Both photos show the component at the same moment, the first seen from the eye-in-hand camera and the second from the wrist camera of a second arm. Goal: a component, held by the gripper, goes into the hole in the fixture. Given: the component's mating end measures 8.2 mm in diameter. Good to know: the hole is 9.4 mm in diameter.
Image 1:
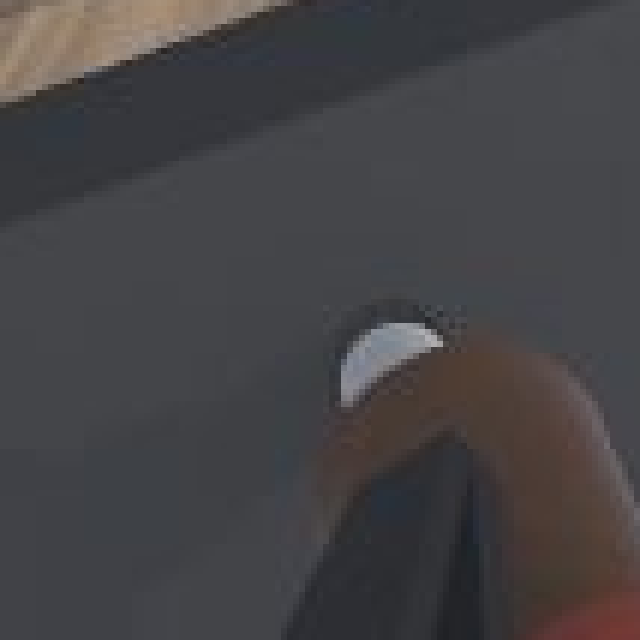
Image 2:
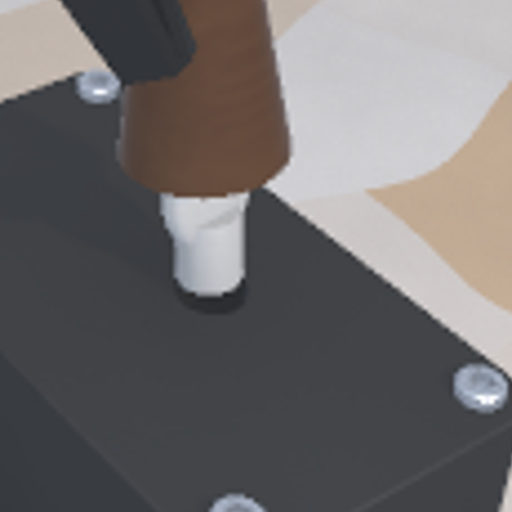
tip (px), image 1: (394, 373)
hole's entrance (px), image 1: (386, 361)
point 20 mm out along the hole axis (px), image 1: (487, 452)
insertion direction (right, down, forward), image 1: [-0.36, -0.09, 0.93]
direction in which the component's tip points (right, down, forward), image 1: [-0.27, -0.18, 0.94]
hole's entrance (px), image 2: (210, 289)
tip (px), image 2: (210, 275)
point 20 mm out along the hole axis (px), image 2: (226, 156)
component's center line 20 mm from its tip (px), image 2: (204, 136)
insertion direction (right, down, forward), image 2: [-0.03, 0.83, 0.56]
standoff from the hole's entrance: 2.1 mm
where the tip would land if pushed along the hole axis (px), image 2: (208, 288)
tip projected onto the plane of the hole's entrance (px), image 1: (384, 364)

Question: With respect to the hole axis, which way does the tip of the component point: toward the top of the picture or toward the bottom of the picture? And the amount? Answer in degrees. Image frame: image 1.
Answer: 5.4 degrees up

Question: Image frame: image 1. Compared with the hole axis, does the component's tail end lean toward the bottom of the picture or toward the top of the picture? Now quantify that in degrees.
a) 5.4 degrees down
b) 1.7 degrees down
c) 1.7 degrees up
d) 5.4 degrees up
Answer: a

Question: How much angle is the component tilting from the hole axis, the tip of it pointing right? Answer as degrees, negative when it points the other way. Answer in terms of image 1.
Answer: 5.3

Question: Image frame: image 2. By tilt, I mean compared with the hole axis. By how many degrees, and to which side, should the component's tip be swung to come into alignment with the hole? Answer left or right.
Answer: 7.3 degrees, left

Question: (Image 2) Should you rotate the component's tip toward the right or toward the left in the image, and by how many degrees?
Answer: Toward the left, 7.3°
